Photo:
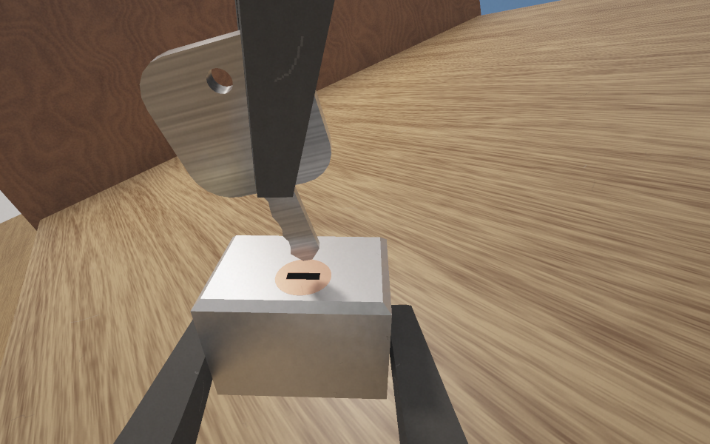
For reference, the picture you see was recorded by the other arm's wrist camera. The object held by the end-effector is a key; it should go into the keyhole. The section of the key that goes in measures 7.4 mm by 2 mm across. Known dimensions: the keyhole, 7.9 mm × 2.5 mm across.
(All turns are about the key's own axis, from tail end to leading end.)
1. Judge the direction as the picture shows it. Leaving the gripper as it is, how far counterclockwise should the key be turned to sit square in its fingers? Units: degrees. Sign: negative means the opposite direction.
16
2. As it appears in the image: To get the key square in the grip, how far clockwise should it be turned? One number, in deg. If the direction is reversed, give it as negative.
-16
